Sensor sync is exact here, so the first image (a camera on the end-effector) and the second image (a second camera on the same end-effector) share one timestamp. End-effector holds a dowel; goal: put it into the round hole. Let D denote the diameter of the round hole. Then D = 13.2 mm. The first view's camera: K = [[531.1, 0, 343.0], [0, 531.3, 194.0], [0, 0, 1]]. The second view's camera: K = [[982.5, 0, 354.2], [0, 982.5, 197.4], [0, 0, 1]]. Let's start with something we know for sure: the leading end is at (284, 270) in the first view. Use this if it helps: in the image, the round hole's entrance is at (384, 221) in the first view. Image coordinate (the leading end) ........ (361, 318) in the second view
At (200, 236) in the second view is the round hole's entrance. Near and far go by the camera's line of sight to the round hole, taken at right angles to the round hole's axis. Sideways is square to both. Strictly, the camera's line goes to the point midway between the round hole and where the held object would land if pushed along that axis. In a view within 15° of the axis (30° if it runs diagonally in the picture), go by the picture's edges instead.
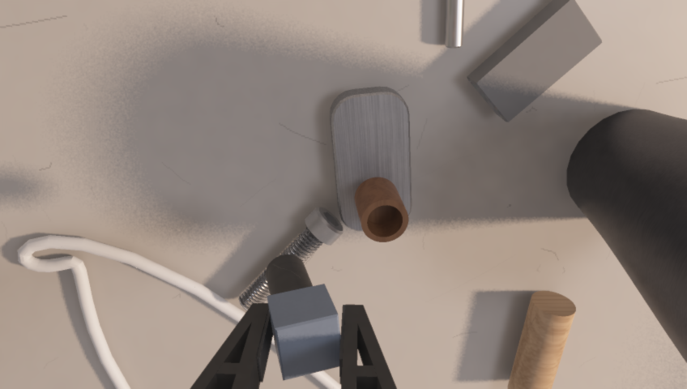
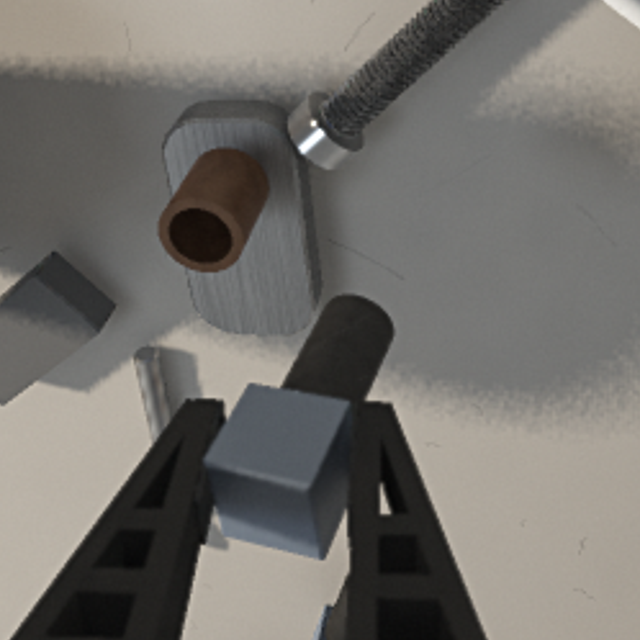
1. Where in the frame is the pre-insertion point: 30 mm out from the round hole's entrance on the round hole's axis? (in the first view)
(400, 265)

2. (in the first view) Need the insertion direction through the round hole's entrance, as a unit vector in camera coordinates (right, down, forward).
[-0.10, -0.42, 0.90]

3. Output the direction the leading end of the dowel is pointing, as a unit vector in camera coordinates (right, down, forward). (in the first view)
[-0.25, -0.34, 0.91]

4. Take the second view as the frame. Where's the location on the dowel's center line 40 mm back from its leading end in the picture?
(268, 503)

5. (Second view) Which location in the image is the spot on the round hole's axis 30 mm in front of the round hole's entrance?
(147, 331)

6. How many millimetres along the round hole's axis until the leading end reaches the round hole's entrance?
24.4 mm

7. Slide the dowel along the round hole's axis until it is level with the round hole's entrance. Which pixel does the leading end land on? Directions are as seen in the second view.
(382, 239)

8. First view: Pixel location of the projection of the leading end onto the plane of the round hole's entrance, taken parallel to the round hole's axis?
(285, 233)

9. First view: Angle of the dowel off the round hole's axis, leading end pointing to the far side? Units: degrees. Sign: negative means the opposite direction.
3

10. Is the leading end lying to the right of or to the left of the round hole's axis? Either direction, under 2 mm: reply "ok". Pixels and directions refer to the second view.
right
